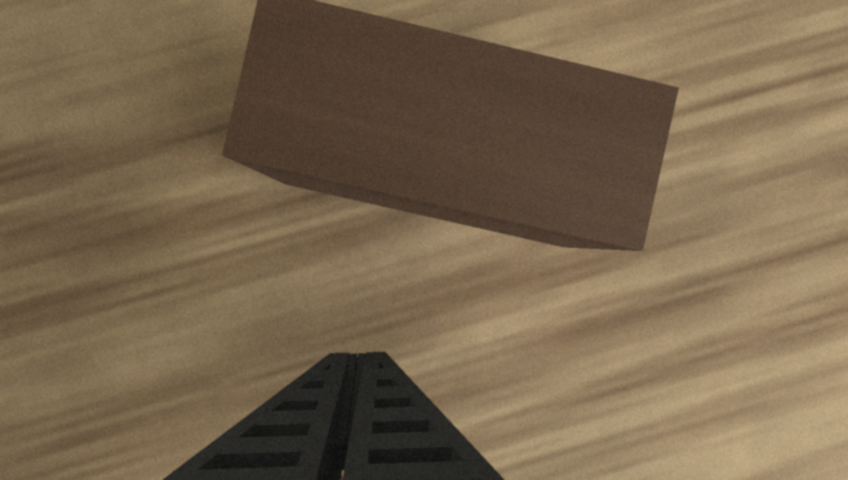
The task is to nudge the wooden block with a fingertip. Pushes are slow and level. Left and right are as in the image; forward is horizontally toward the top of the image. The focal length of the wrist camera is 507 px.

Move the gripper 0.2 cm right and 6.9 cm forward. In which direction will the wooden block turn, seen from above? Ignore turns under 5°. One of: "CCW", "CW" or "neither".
CW

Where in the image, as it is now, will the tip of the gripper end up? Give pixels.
[365, 53]

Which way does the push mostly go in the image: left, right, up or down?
up

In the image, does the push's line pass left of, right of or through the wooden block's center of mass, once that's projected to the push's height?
Left of it

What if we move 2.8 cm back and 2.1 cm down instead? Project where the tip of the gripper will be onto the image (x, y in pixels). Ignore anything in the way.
[366, 448]
